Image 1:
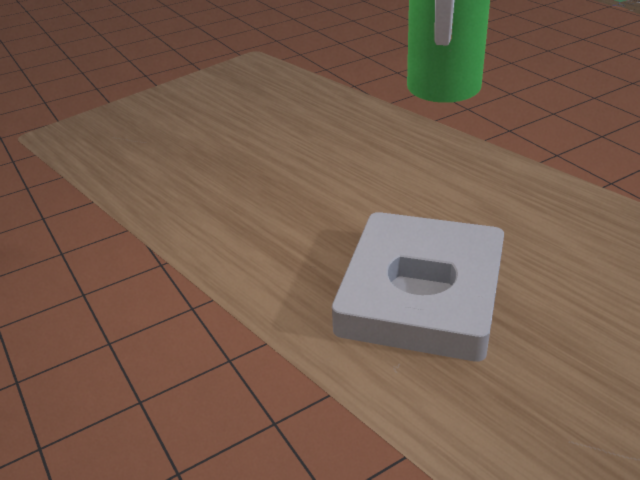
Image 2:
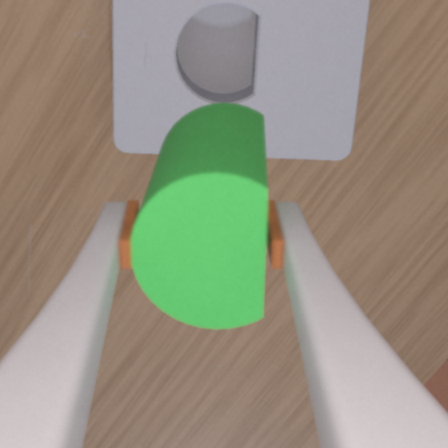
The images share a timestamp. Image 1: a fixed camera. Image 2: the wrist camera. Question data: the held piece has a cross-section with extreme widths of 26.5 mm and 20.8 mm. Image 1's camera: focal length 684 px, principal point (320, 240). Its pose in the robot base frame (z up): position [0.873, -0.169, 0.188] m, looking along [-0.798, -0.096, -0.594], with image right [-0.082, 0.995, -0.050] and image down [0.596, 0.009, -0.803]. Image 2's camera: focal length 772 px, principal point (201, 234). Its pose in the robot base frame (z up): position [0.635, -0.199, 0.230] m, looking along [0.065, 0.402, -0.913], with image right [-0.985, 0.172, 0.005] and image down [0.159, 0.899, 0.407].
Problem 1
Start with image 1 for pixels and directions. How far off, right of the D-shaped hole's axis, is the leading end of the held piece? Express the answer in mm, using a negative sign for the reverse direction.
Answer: 4.6
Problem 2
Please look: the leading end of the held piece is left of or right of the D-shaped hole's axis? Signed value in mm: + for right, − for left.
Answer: 4.6
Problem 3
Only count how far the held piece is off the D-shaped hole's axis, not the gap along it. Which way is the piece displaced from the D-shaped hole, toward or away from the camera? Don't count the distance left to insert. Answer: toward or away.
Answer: toward
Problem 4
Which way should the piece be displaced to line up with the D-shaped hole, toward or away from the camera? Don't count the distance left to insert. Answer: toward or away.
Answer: away
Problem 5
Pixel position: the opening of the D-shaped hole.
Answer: (421, 271)
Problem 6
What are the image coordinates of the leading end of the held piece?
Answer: (444, 84)
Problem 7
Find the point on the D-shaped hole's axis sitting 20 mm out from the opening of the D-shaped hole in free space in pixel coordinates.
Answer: (423, 235)
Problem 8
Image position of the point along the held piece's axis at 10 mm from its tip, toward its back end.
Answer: (445, 58)
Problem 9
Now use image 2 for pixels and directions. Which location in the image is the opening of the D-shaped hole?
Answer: (225, 54)
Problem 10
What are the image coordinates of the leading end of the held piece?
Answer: (224, 167)
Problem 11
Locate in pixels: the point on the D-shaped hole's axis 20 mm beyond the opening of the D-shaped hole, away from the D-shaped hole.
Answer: (227, 68)
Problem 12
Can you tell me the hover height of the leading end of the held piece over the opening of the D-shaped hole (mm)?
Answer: 90.8
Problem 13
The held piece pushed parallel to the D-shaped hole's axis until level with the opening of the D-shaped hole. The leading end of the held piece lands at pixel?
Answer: (214, 70)
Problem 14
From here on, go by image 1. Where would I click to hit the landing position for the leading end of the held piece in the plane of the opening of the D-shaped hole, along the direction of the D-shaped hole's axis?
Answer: (432, 277)
